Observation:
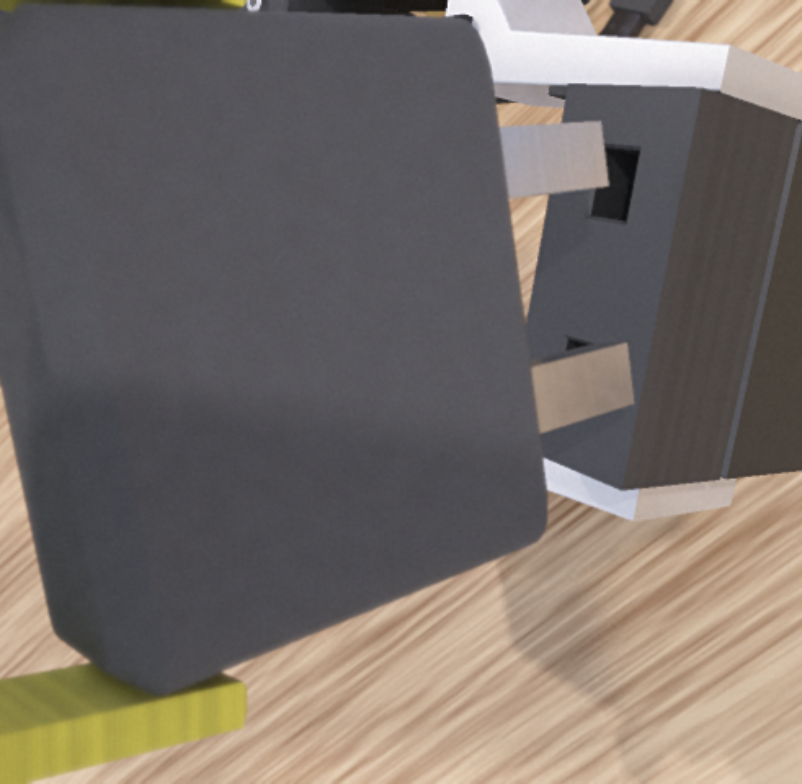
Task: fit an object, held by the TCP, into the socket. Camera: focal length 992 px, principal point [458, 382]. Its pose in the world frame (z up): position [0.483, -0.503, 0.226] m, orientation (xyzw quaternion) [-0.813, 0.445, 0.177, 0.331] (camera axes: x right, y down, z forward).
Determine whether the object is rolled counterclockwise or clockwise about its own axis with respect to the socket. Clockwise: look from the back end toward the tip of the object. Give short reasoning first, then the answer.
Across its tip, its midline runs from [589, 124] to [622, 401]
Matched to the socket, that would run from [613, 122] to [600, 397]
So it's rolled about 13° counterclockwise
Final answer: Counterclockwise

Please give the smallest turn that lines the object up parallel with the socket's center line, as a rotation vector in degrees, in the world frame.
[-2, 12, -1]

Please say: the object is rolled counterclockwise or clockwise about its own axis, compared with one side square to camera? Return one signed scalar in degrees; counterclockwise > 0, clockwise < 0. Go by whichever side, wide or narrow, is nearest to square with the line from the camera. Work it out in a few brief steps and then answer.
Across its tip, its midline runs from [589, 124] to [622, 401]
Square to the camera, that would run from [582, 126] to [629, 401]
So it's rolled about 4° clockwise
Final answer: -4

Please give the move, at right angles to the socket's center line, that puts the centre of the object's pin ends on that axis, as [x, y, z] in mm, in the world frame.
[-3.2, 7.2, -1.5]

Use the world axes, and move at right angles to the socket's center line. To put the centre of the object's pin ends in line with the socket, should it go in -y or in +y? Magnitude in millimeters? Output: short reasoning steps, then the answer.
Move down in the image ≈ 1.8 mm, along [-0.89, -0.23, -0.40]
Move away from the camera ≈ 7.8 mm, along [-0.21, 0.97, -0.09]
y: 1.8 × -0.23 + 7.8 × 0.97 = 7.2 mm
Final answer: 7.2 mm +y

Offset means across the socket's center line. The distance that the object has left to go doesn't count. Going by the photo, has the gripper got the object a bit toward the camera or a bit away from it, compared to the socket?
A bit toward the camera, 7.8 mm.

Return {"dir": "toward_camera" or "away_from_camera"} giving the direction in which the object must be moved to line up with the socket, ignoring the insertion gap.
{"dir": "away_from_camera"}

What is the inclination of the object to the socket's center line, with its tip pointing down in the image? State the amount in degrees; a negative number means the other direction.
-12

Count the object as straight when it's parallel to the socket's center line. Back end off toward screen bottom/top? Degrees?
Toward screen bottom, 12°

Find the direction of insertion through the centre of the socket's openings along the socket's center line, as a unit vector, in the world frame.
[0.41, 0.00, -0.91]

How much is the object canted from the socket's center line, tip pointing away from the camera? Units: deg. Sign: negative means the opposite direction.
-1
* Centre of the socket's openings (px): [594, 281]
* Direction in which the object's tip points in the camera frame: [0.77, -0.20, 0.61]
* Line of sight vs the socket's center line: 41°
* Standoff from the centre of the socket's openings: 7.3 mm
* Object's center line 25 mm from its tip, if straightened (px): [414, 243]
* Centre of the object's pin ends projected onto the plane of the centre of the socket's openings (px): [651, 271]
